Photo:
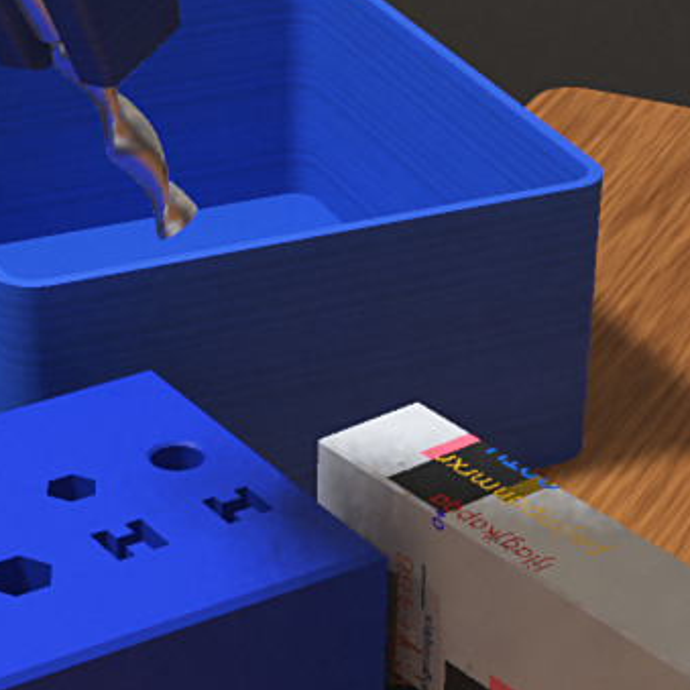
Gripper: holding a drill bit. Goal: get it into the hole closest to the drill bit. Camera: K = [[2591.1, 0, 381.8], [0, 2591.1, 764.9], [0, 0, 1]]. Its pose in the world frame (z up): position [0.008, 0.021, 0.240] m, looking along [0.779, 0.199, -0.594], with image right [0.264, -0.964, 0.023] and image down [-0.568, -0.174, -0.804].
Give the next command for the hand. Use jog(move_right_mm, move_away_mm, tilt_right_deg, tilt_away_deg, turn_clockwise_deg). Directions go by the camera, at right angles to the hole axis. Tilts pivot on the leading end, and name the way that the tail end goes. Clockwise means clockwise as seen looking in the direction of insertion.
jog(-0.9, 4.7, 21, 23, 0)

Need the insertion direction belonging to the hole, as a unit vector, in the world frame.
[0.00, 0.00, -1.00]

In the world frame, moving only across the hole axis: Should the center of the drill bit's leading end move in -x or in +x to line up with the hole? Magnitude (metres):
+x, 0.0042 m

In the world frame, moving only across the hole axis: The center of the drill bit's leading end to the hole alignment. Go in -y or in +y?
+y
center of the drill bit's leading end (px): [177, 222]
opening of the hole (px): [177, 455]
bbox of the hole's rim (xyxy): [150, 442, 204, 469]
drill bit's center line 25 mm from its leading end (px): [106, 100]
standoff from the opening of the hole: 0.0397 m
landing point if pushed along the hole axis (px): [183, 471]
